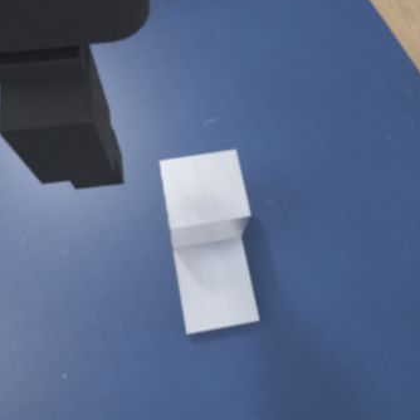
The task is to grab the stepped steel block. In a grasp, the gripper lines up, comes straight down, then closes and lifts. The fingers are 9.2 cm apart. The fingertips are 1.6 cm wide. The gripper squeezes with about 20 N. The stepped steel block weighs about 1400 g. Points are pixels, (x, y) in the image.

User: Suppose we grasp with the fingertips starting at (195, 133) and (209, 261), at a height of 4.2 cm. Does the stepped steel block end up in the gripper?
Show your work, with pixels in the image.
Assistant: Way in: clear.
The fingers overlap it by 2.1 cm from their tips.
Width at the pads: 4.7 cm
Once gripped, the pads press on it head-on.
Weight: about 1400 g
Center of mass: (204, 218), 1.0 cm horizontally from the middle of where it's gripped
The pads can hold that.
Answer: Yes
